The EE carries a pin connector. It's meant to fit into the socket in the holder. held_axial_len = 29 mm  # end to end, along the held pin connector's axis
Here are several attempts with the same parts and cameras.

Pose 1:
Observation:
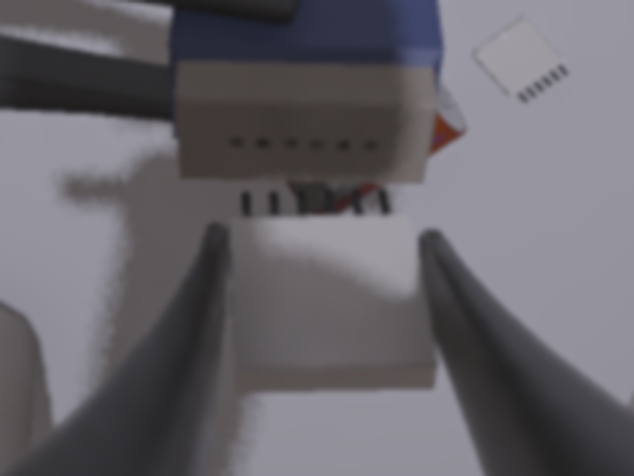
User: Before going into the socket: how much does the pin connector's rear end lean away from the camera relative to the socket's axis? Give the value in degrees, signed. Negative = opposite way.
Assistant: -6
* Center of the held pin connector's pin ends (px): (314, 193)

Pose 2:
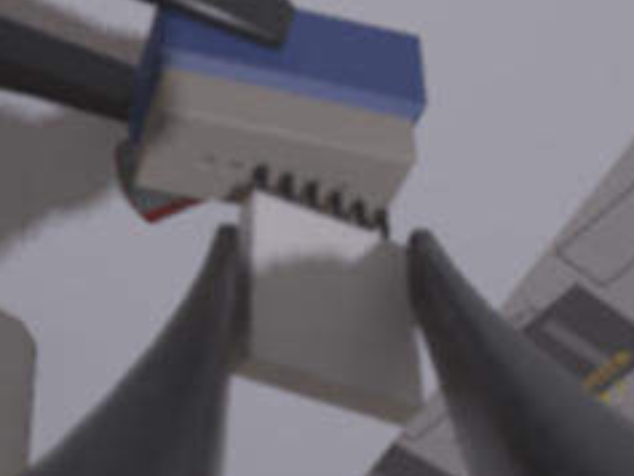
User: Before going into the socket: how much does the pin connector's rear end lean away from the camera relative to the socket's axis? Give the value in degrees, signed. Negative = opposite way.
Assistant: 0
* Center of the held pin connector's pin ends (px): (324, 189)

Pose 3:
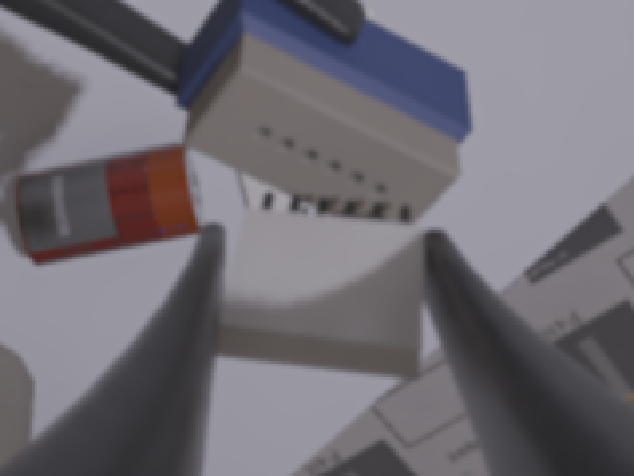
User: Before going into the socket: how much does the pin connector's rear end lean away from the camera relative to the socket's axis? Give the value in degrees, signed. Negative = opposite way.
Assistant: -10
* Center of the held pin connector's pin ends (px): (336, 202)

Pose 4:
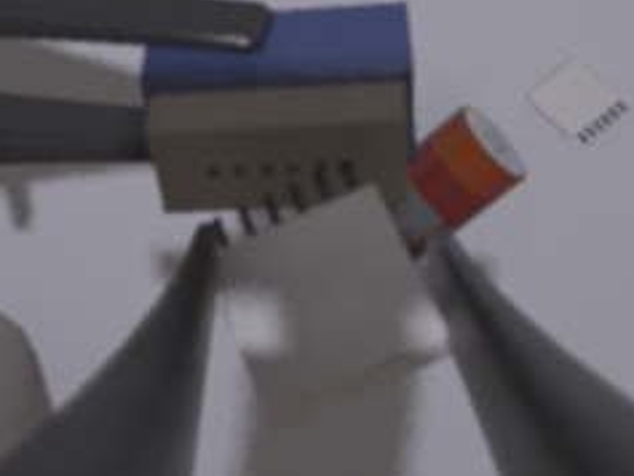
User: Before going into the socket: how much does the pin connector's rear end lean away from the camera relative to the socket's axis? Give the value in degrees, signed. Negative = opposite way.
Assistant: 3
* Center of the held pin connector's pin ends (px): (279, 192)
